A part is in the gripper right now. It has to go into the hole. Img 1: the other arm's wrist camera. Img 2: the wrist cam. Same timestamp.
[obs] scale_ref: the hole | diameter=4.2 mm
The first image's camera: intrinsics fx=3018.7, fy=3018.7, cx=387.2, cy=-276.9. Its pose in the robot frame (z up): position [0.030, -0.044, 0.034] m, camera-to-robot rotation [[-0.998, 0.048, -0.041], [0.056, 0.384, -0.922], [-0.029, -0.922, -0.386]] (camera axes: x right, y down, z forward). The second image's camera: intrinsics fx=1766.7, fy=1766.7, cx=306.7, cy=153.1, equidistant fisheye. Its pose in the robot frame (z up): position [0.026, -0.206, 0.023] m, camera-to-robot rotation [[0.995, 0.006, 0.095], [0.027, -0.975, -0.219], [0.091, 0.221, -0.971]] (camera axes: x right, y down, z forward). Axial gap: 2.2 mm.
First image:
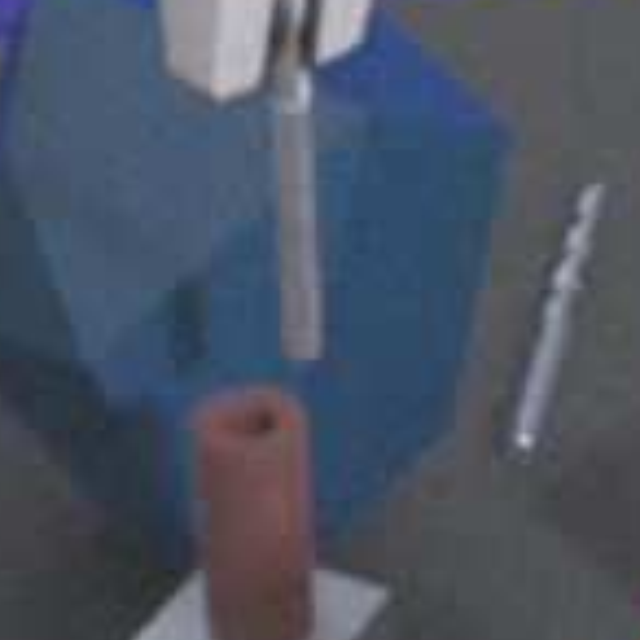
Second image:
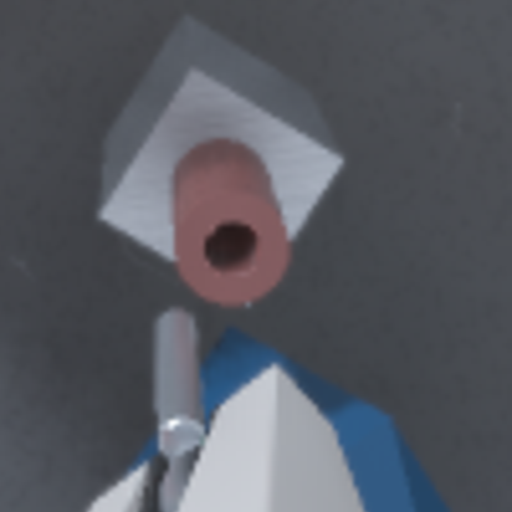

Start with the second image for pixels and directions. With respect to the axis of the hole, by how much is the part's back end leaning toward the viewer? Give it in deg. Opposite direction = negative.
0
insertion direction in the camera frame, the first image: [0.03, 0.92, 0.39]
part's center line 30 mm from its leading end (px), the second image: (185, 482)
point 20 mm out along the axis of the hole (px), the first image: (237, 202)
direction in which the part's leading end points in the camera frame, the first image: [0.03, 0.92, 0.39]
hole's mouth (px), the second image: (232, 249)
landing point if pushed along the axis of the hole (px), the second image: (174, 318)

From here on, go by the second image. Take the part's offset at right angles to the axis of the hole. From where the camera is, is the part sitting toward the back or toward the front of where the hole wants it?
back
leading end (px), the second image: (175, 327)
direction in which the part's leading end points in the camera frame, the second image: [-0.09, -0.22, 0.97]
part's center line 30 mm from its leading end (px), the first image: (286, 23)
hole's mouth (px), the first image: (249, 419)
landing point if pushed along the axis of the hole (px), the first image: (302, 374)
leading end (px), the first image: (301, 352)

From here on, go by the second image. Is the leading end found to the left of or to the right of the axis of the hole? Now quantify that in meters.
left, 0.005 m

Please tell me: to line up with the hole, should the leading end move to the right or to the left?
right
